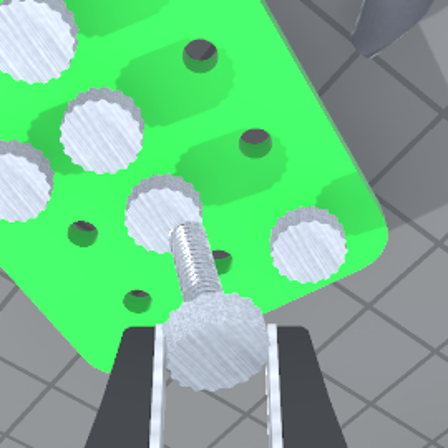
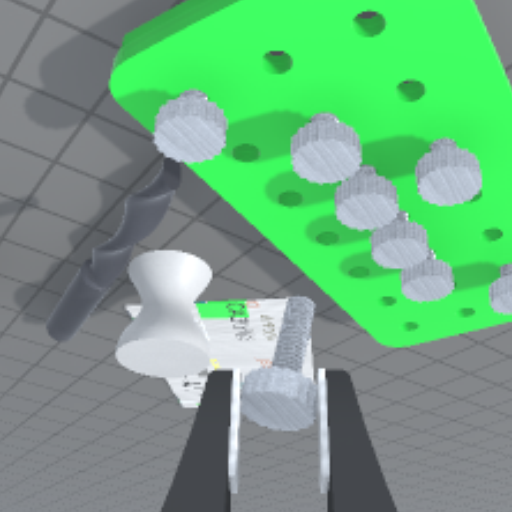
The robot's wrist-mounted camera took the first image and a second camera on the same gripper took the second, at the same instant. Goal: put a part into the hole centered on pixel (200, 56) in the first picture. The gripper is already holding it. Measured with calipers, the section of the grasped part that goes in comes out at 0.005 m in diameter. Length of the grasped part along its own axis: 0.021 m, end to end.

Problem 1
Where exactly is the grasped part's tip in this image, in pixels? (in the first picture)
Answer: (186, 234)

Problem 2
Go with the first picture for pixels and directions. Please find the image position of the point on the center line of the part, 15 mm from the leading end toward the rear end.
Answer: (209, 319)

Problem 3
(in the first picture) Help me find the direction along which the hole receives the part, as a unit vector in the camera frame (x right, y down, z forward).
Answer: [0.00, -0.60, 0.80]

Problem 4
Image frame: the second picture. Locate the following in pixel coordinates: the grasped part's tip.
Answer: (301, 304)

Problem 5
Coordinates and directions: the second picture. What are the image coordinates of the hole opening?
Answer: (290, 199)

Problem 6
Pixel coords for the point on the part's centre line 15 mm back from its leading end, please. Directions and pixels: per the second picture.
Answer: (283, 379)

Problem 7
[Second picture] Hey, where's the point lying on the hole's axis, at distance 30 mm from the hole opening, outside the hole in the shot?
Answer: (291, 331)

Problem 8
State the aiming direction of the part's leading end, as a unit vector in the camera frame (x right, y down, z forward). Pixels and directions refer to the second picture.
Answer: [0.20, -0.81, 0.55]

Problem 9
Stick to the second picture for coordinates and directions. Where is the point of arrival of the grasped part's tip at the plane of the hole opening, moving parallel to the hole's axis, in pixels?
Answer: (298, 164)

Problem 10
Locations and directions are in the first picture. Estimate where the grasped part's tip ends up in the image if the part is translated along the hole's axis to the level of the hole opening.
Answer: (191, 125)

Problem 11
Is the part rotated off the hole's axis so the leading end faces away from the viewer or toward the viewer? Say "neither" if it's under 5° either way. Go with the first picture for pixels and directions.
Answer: Toward

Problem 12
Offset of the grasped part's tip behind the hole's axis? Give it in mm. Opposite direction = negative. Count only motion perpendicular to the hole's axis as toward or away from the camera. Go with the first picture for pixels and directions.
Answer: 11.1

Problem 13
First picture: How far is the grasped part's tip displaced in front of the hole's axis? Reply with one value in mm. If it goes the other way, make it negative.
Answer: -11.1

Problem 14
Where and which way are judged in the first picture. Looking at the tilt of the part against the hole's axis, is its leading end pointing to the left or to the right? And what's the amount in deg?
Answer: 12° left

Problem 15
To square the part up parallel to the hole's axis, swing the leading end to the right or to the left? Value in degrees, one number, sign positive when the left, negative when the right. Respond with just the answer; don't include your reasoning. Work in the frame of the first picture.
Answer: -12

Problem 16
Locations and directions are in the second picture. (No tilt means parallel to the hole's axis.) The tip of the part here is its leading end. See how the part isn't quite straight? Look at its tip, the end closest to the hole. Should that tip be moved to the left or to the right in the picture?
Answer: Left

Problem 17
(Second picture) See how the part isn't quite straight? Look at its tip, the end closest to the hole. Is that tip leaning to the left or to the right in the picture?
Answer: Right
